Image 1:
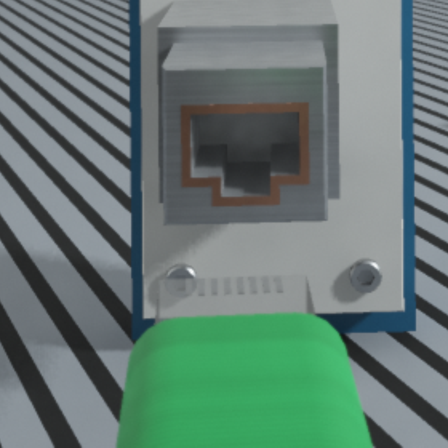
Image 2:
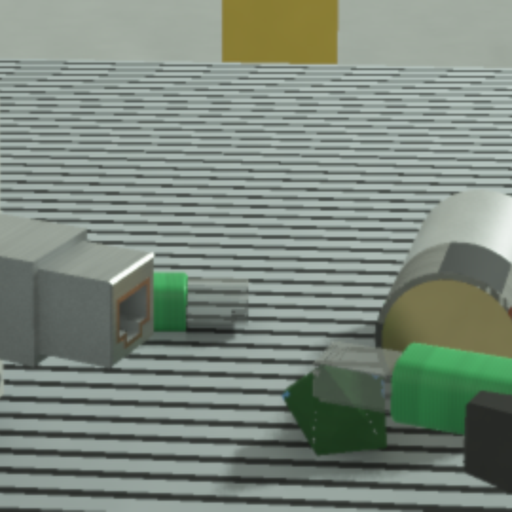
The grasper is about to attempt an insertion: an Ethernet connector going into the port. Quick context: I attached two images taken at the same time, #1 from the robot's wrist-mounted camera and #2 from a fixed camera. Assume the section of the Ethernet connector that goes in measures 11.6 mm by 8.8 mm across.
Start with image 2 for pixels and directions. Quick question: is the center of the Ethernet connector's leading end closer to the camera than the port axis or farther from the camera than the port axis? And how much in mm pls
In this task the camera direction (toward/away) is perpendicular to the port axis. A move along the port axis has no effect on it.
1.9 mm farther

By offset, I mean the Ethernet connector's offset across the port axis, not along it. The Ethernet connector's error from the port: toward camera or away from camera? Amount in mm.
Away from camera, 1.9 mm.

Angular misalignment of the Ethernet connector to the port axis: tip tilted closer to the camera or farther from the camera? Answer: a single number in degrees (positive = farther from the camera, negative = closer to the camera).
-3

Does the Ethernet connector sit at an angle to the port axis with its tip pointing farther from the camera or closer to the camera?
closer

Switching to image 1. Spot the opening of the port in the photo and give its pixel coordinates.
(245, 144)

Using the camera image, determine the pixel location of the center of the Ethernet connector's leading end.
(233, 317)

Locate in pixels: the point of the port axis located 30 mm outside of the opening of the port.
(235, 227)

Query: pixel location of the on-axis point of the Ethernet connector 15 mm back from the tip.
(237, 400)

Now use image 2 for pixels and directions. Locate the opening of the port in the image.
(133, 310)

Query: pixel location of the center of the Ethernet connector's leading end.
(322, 368)

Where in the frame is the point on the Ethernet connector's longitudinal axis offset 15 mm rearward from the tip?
(401, 381)

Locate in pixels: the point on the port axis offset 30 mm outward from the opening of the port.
(276, 337)

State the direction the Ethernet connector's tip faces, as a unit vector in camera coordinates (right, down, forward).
[-0.91, -0.09, 0.41]

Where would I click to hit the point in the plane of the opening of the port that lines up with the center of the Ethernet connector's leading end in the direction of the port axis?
(133, 330)

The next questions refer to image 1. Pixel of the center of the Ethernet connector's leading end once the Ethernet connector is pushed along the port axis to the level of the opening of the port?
(246, 183)
